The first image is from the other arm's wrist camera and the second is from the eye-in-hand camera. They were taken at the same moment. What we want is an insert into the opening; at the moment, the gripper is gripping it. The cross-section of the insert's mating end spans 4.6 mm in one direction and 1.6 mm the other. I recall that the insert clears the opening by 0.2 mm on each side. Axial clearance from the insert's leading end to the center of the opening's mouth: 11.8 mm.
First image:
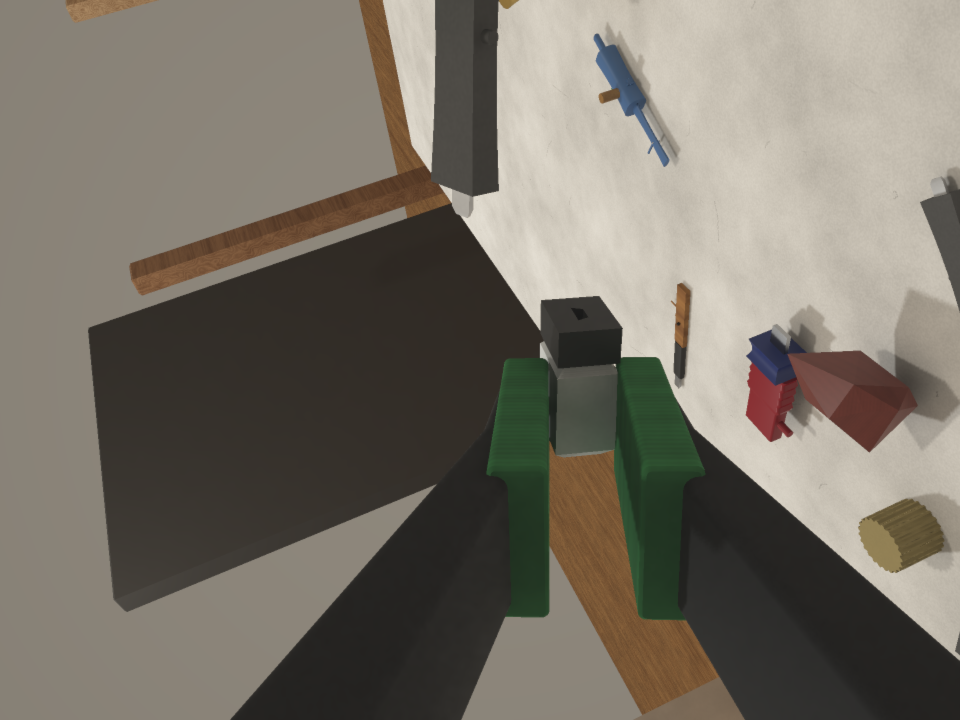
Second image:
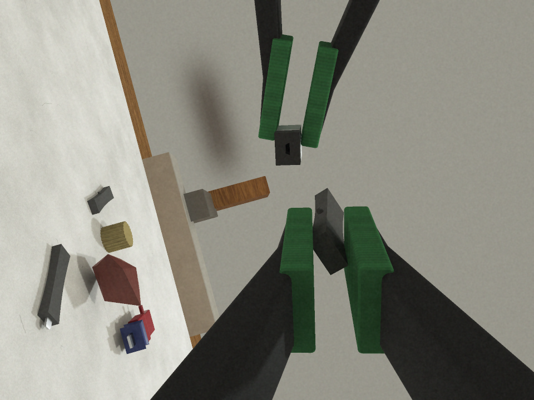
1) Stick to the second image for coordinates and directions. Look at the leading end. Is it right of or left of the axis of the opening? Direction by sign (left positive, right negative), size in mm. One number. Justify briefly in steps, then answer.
Leading end at [329, 200], opening at [287, 149]
Gap along the axis ≈ 11.8 mm
Pushed straight in, it lands at [328, 191]
Its miss has a component of 42.3 px right
Scale that way ≈ 2.48 px/mm
Offset = 42.3 / 2.48 = 17.1 mm
Final answer: -17.1
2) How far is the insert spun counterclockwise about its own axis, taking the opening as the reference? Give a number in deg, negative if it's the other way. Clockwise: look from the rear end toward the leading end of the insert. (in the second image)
32
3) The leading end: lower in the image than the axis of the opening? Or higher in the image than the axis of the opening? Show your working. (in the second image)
Leading end at [329, 200], opening at [287, 149]
Gap along the axis ≈ 11.8 mm
Pushed straight in, it lands at [328, 191]
Its miss has a component of 41.9 px down in the image
Scale that way ≈ 2.4 px/mm
Offset = 41.9 / 2.4 = 17.5 mm
Final answer: Lower
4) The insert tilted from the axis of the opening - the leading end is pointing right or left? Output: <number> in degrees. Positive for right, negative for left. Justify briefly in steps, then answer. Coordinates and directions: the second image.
Leading end at [329, 200]
50 mm back along its center line: [328, 248]
If it were straight, that would be at [334, 253]
The difference has a component of 6.8 px left
At about 3.65 px/mm, that's 6.8 / 3.65 = 1.9 mm
Its rear end leans asin(1.9 / 50) = 2° that way, so its leading end points right
Final answer: 2
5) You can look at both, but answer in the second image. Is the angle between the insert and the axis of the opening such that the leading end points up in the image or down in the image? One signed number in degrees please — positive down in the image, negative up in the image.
2
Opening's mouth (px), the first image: [580, 313]
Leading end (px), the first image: [464, 215]
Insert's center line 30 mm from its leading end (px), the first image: [466, 26]
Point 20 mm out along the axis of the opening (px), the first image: [585, 189]
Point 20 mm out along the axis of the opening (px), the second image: [284, 159]
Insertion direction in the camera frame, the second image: [0.10, -0.29, 0.95]
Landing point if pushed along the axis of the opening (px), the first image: [465, 279]
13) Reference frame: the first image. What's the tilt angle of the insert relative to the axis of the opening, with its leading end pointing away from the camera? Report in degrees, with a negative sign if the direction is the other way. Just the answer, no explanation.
1
